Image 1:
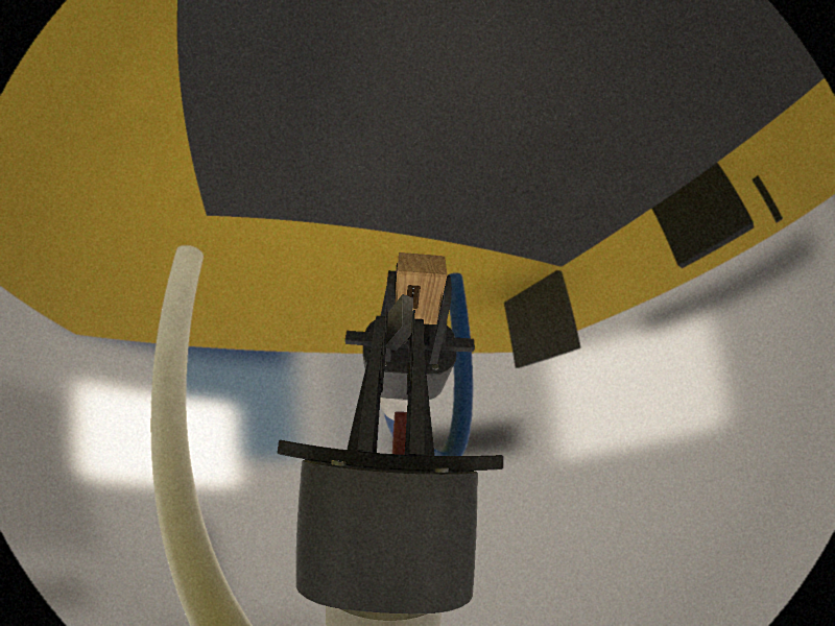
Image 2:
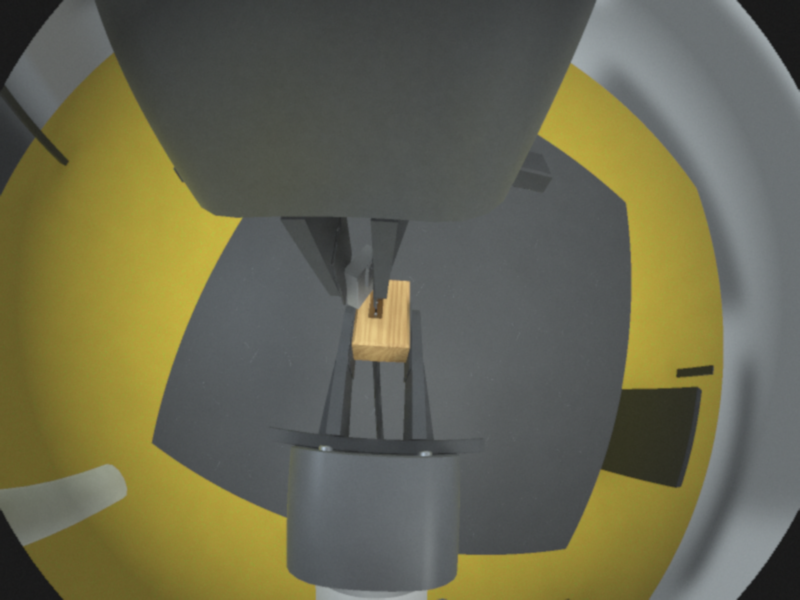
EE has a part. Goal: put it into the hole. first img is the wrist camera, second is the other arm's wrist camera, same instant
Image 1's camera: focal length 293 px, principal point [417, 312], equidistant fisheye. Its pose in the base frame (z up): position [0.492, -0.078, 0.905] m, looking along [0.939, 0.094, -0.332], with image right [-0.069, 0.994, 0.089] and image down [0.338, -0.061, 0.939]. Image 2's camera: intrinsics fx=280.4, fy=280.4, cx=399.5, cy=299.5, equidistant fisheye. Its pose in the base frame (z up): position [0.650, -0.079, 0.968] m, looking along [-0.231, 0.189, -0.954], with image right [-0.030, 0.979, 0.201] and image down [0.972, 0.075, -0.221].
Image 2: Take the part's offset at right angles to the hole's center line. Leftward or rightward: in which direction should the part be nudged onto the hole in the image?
Rightward
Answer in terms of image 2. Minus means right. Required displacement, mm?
-6.0 mm
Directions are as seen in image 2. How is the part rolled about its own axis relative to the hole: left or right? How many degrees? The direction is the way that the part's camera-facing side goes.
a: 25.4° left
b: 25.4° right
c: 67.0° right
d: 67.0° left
a
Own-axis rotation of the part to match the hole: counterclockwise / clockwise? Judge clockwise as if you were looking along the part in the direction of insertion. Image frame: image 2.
Counterclockwise
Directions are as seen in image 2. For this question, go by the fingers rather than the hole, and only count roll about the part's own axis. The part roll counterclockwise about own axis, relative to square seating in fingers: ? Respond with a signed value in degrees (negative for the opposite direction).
-25.4
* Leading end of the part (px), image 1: [400, 305]
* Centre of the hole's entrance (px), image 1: [412, 297]
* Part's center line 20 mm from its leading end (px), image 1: [398, 338]
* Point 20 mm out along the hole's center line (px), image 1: [412, 328]
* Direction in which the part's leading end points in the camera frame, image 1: [-0.01, -0.73, 0.68]
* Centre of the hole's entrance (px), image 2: [376, 303]
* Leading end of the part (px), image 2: [362, 294]
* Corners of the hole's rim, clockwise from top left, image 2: [370, 289], [384, 289], [382, 318], [367, 318]
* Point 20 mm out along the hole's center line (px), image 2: [377, 272]
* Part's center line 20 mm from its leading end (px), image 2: [362, 261]
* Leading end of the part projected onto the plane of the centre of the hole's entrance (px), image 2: [362, 302]
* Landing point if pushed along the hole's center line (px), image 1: [400, 296]
